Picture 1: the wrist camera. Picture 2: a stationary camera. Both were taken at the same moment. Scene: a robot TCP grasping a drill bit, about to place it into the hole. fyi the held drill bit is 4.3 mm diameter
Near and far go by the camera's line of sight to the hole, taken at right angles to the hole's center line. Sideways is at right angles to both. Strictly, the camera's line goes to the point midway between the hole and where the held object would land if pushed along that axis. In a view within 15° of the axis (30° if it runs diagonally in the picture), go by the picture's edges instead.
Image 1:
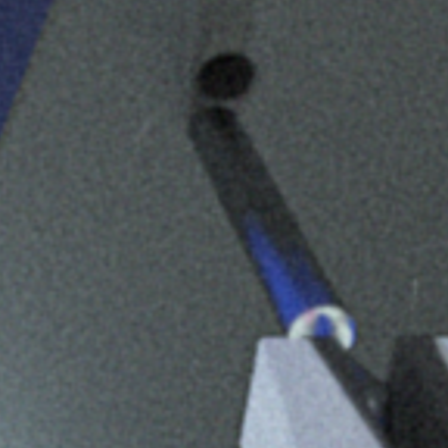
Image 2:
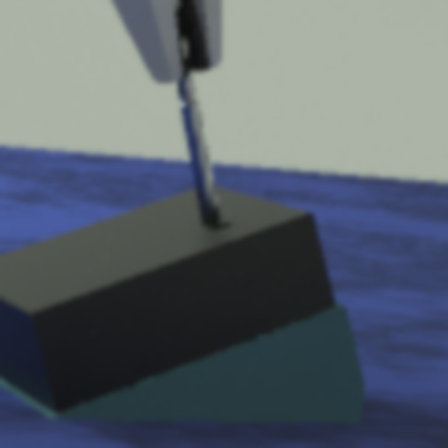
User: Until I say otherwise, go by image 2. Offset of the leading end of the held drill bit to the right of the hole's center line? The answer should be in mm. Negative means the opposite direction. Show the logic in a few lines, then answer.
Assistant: Leading end at (211, 224), hole at (220, 226)
Gap along the axis ≈ 0.3 mm
Pushed straight in, it lands at (212, 225)
Its miss has a component of 7.3 px to the left
Scale that way ≈ 4.61 px/mm
Offset = 7.3 / 4.61 = 1.6 mm
So: -1.6
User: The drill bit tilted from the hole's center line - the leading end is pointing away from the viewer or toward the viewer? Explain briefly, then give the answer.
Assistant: If it were straight, the drill bit would be seen about 78° from end-on
It's seen about 75° from end-on
Its back end leans 78 - 75 = 3° toward the viewer, so its leading end points away from the viewer
So: away
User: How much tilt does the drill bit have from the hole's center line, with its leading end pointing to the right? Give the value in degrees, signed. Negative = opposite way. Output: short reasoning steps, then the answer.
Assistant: Leading end at (211, 224)
30 mm back along its center line: (187, 93)
If it were straight, that would be at (179, 94)
The difference has a component of 7.4 px to the right
At about 4.61 px/mm, that's 7.4 / 4.61 = 1.6 mm
Its back end leans asin(1.6 / 30) = 3° that way, so its leading end points to the left
So: -3
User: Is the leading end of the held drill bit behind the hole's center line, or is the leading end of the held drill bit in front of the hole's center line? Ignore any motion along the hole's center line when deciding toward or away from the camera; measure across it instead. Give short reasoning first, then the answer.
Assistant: Image 2: leading end at (211, 224), hole at (220, 226)
Image 1: leading end at (212, 126), hole at (227, 80)
Let g be the gap along the axis, d the offset away from image 2's camera, and s the offset to the right in image 2
s ≈ -1.6 mm
In image 2 it looks 1.1 mm out along the axis: 0.98 g + 0.21 d = 1.1
In image 1 it looks -2.7 mm across the axis (right is positive): -0.88 d - 0.47 s = -2.7
Solving: g = 0.3 mm, d = 3.9 mm
So: behind
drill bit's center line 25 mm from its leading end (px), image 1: (307, 307)
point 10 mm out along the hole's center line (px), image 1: (263, 151)
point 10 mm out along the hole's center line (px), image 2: (209, 183)
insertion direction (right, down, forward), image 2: [0.23, 0.97, 0.05]
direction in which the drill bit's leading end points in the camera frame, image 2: [0.17, 0.98, 0.09]
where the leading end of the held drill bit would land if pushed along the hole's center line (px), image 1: (211, 124)
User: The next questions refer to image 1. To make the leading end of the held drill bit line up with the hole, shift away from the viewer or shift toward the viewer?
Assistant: toward
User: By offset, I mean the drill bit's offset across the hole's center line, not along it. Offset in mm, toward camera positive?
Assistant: -3.2 mm
